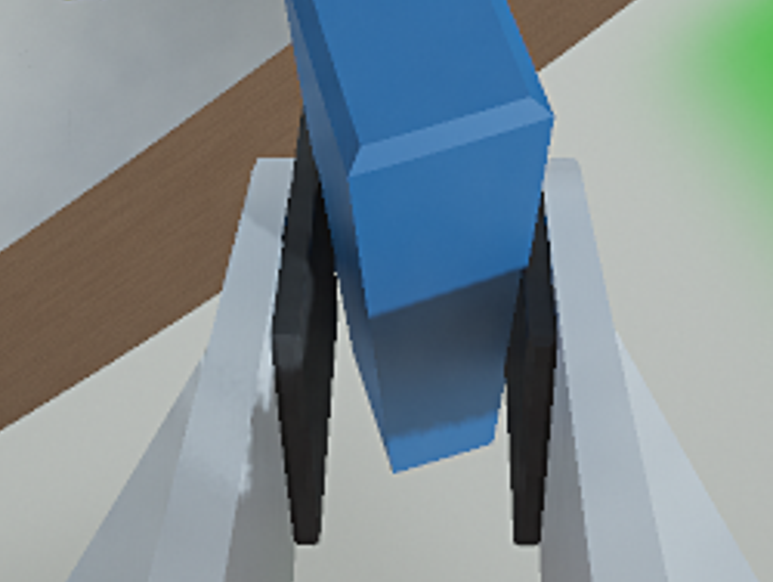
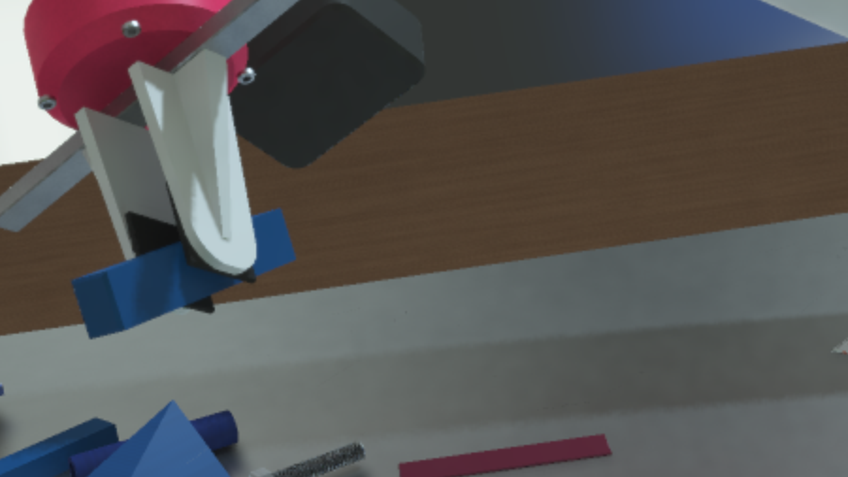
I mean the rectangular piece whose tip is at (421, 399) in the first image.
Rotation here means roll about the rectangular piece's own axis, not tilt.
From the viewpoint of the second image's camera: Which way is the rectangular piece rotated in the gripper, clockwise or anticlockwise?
clockwise
